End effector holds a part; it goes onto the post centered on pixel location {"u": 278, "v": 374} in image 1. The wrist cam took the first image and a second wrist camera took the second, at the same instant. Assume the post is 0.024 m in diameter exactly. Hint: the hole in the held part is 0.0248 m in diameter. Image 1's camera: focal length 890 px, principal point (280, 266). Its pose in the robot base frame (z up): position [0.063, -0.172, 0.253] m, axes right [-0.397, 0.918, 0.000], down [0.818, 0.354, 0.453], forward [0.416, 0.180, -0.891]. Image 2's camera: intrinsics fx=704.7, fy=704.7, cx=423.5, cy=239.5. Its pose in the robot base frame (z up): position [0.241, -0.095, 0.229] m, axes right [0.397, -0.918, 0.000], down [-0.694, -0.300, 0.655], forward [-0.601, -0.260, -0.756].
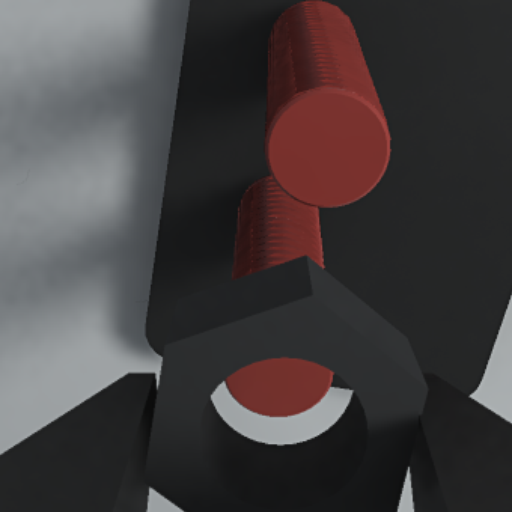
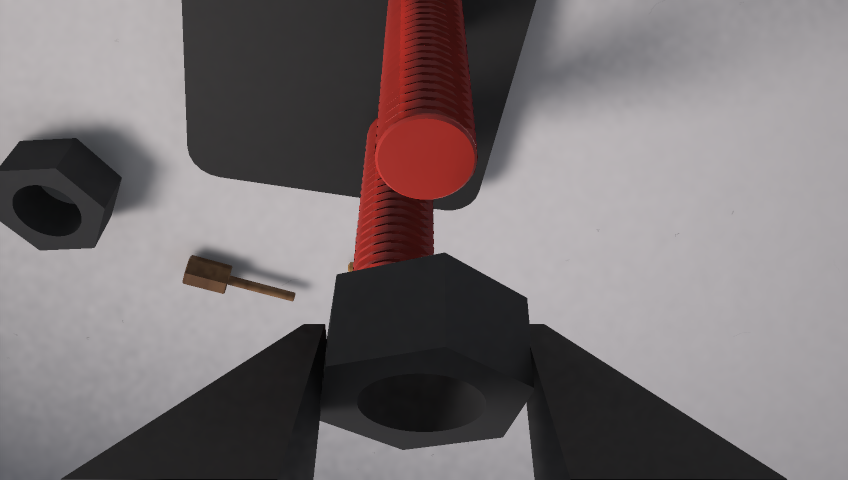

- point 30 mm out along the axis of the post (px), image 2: (426, 249)
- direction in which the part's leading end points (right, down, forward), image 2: [0.02, -0.78, 0.63]
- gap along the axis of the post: 29.6 mm
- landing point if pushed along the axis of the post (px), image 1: (281, 294)
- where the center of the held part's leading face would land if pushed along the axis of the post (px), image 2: (423, 225)
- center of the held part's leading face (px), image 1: (281, 378)
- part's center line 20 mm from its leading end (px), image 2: (421, 402)
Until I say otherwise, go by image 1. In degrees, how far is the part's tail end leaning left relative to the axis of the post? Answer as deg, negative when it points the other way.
-1
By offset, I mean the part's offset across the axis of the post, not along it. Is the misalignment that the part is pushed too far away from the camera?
No
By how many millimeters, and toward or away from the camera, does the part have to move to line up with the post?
18.8 mm away from the camera.
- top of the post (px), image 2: (426, 160)
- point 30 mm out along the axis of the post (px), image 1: (277, 468)
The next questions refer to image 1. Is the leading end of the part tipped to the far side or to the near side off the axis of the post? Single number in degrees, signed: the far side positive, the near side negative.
+10
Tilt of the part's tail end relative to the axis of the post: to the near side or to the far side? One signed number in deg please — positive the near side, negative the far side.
+10
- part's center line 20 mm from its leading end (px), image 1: (283, 434)
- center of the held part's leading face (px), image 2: (423, 315)
